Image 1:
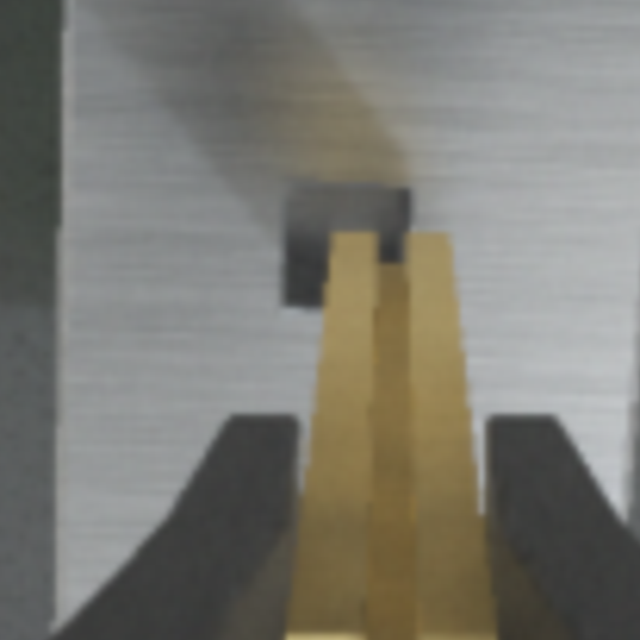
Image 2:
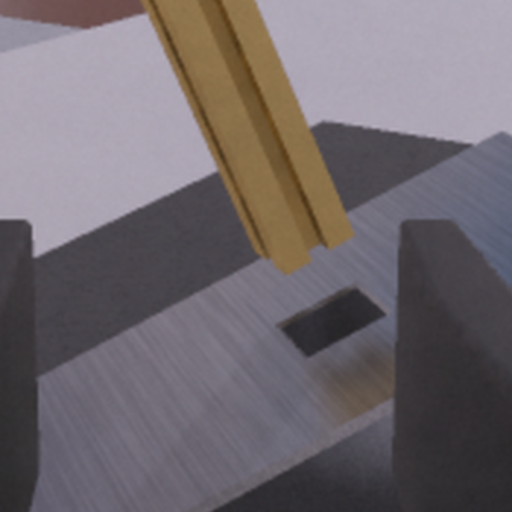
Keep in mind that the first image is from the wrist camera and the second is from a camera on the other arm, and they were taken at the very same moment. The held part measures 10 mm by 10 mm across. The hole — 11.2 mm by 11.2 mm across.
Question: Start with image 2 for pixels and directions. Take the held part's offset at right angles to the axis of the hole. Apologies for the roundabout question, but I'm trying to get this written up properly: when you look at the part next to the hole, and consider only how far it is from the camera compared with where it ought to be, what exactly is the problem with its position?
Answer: It's too far from the camera
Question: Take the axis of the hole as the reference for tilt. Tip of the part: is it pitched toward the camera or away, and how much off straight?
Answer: Away, 2.4°
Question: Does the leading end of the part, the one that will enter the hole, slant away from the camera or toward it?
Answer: away
